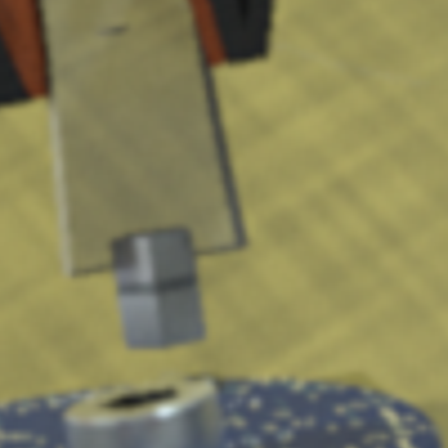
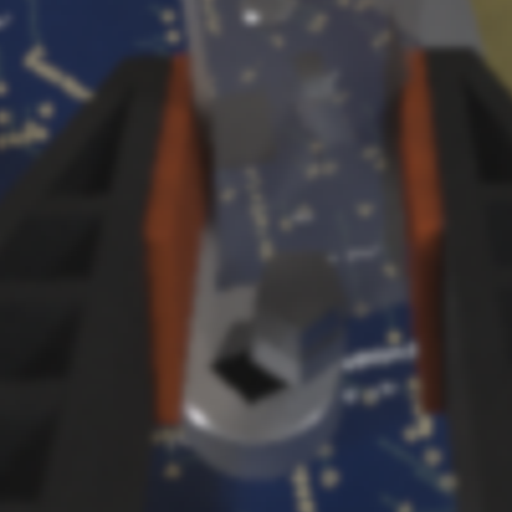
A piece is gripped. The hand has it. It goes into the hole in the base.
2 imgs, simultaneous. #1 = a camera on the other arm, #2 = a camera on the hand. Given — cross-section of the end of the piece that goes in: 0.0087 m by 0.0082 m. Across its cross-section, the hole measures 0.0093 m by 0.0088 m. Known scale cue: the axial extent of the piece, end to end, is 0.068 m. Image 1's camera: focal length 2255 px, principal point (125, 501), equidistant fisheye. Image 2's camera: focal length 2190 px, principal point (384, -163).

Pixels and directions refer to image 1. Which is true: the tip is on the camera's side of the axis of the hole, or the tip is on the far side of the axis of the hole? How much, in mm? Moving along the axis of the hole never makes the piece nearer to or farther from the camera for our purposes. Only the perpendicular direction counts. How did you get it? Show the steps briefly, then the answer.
Image 1: tip at (167, 343), hole at (140, 399)
Image 2: tip at (299, 347), hole at (257, 359)
Let g be the gap along the axis, d the offset away from image 1's camera, and s the offset to the right in image 1
s ≈ 3.9 mm
In image 1 it looks 5.3 mm out along the axis: 0.98 g + 0.2 d = 5.3
In image 2 it looks 0.8 mm out along the axis: 0.41 g + 0.91 d + 0.06 s = 0.8
Solving: g = 5.8 mm, d = -2.0 mm
Answer: 2.0 mm to the camera's side
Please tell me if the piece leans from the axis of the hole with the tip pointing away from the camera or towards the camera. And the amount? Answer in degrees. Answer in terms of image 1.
3 degrees towards
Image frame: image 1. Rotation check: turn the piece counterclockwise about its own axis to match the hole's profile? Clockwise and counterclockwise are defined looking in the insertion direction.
No
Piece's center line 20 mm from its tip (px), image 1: (140, 154)
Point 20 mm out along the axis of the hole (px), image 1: (106, 214)
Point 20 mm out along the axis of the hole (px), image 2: (250, 266)
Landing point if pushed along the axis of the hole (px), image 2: (300, 372)
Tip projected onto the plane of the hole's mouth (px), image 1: (177, 396)
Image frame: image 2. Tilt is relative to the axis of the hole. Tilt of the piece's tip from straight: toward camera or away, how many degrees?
Toward, 3°
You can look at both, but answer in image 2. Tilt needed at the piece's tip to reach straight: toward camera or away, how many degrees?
Away, 3°
